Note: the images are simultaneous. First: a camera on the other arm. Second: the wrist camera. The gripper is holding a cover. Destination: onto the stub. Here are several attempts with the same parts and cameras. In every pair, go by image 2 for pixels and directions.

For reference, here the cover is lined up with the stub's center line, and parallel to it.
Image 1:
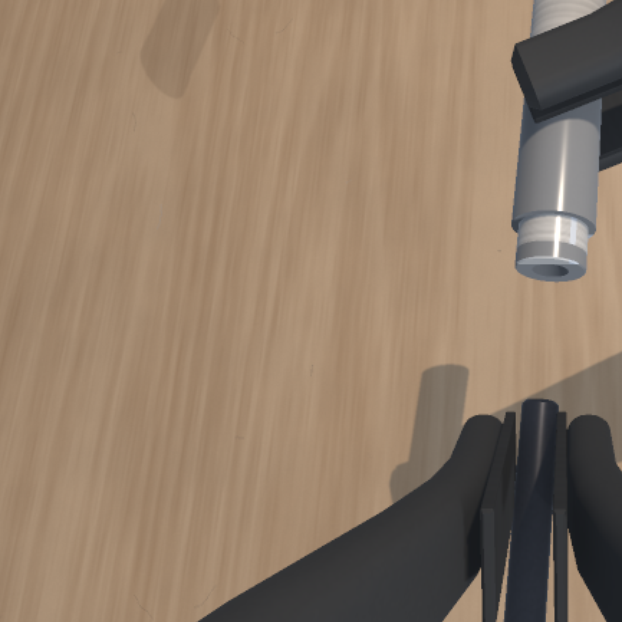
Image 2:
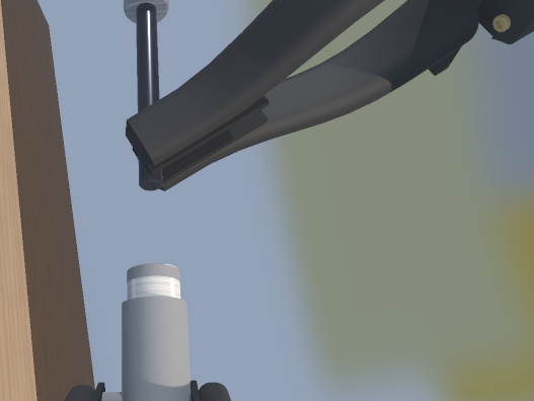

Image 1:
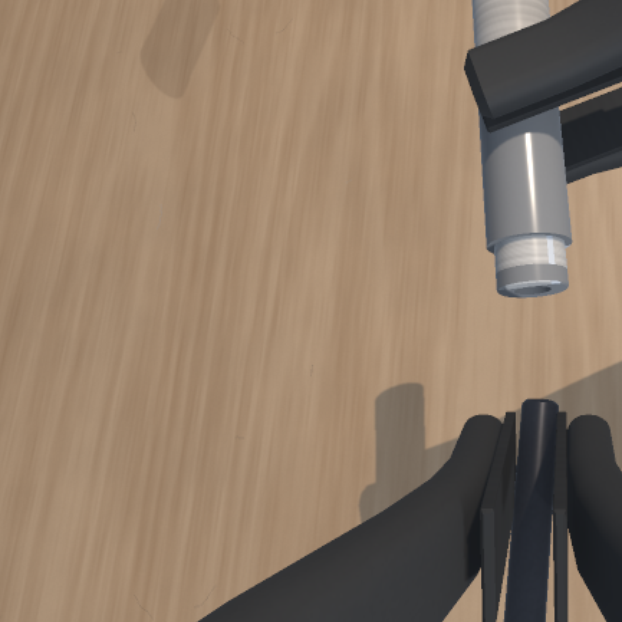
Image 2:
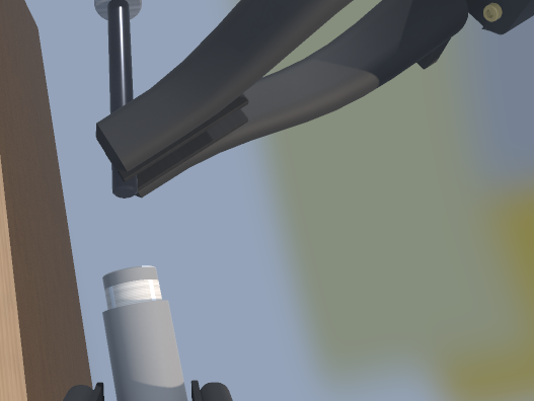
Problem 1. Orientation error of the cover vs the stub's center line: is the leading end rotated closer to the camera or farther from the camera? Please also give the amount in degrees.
7 degrees closer
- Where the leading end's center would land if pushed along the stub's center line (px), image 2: (126, 198)

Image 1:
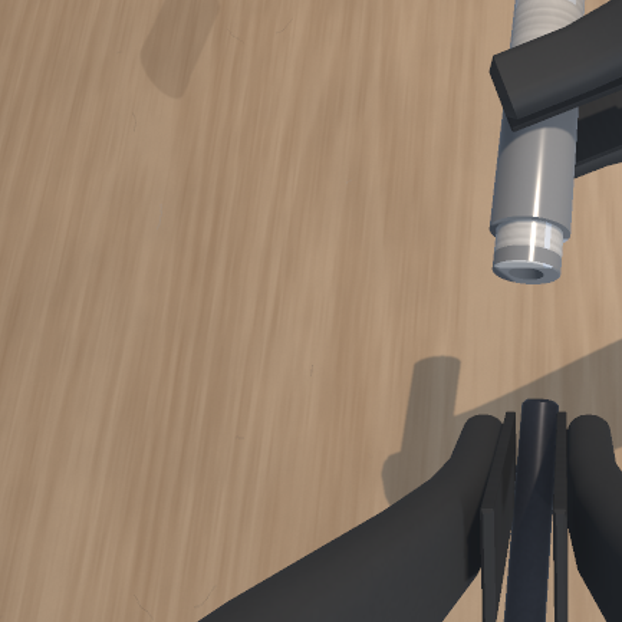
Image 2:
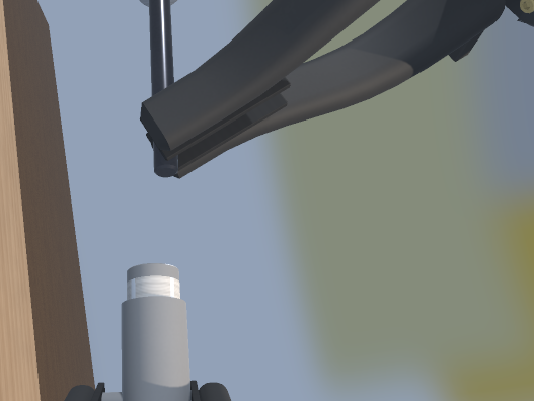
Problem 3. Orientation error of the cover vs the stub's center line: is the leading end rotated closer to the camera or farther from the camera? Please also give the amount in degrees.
0 degrees
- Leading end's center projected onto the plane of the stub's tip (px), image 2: (150, 183)

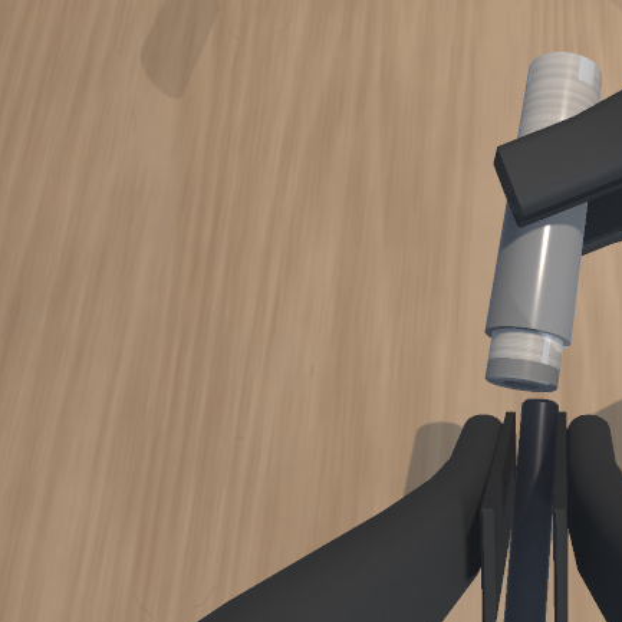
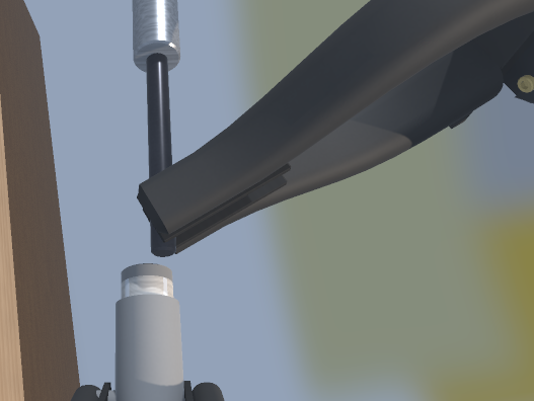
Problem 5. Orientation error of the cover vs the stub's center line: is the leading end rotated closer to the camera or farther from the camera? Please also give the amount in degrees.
3 degrees farther
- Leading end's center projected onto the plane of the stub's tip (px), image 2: (146, 260)
